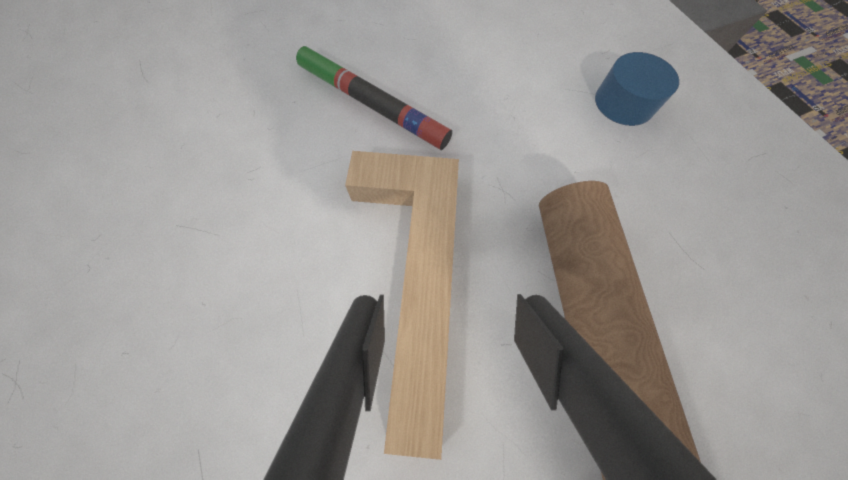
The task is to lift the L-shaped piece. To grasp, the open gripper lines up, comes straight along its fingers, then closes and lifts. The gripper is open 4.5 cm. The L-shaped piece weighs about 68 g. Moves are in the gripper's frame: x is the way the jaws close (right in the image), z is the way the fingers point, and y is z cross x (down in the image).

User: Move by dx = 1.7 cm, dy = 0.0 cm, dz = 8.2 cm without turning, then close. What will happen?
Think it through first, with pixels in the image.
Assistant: Open fingertips: [429, 253] and [504, 253]
Their height above the table: 1.4 cm
Way in: a finger hits the L-shaped piece at [429, 274].
Answer: A finger hits the L-shaped piece on the way in.
